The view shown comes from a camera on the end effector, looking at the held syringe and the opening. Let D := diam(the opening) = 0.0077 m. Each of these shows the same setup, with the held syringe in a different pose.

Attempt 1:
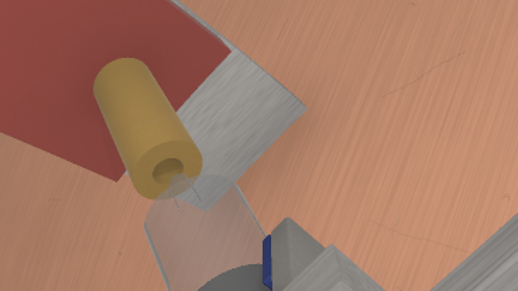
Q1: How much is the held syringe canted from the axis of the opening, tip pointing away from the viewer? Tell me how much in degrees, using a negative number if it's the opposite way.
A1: -1.2
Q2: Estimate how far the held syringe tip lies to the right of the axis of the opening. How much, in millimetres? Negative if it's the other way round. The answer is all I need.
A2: 1.0

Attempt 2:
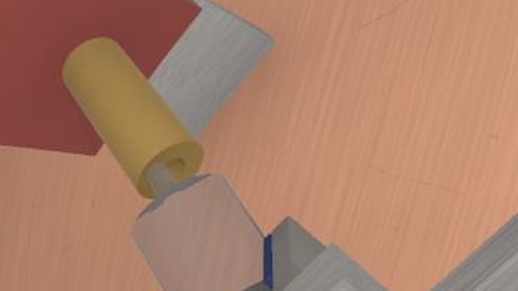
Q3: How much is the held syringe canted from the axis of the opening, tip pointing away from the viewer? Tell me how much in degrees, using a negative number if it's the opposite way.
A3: -3.8
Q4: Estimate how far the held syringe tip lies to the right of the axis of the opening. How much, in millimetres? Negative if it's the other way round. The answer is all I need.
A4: -2.6

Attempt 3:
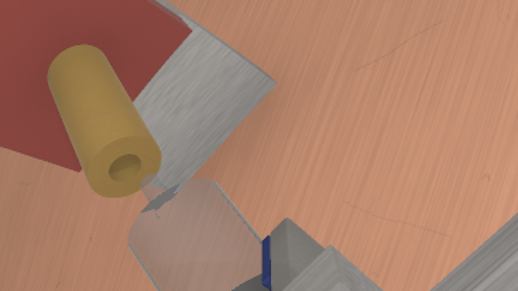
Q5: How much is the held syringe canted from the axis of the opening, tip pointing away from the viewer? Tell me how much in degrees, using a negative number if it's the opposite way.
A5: -9.2
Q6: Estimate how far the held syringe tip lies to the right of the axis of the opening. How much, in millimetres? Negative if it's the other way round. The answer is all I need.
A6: 3.2
